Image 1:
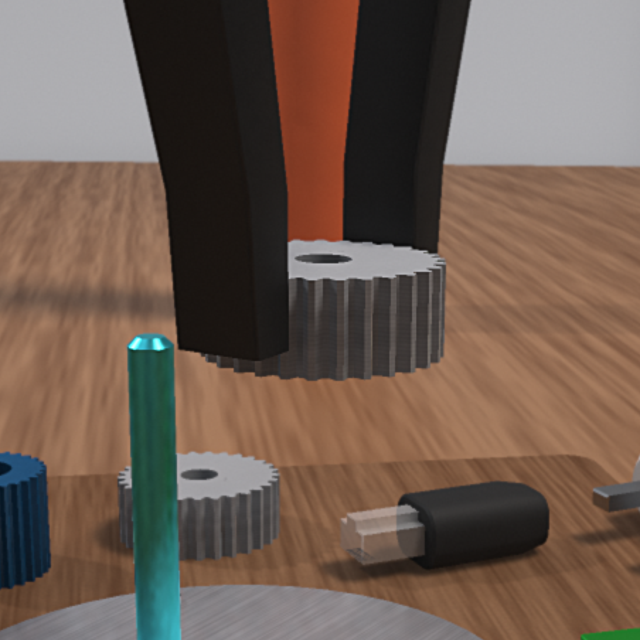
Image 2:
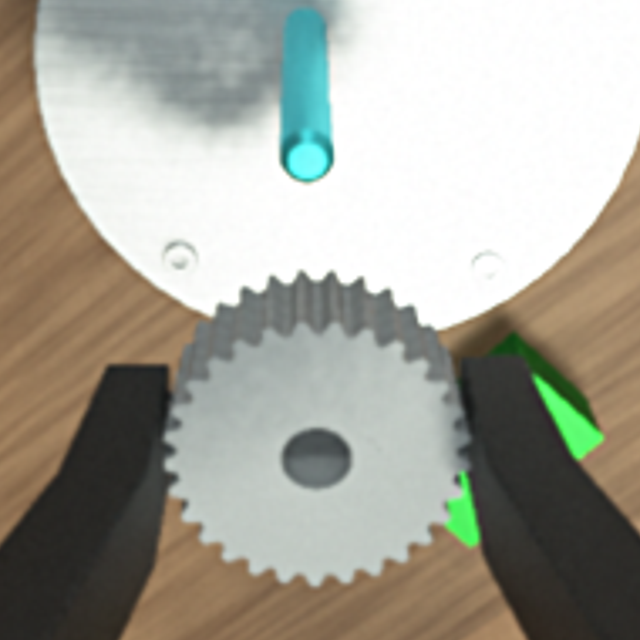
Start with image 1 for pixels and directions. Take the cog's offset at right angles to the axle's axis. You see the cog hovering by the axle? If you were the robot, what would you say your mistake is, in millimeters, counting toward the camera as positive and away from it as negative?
+17.6 mm

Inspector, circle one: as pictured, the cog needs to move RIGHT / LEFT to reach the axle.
Left

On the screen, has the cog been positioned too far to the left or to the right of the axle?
It has been positioned too far to the right.
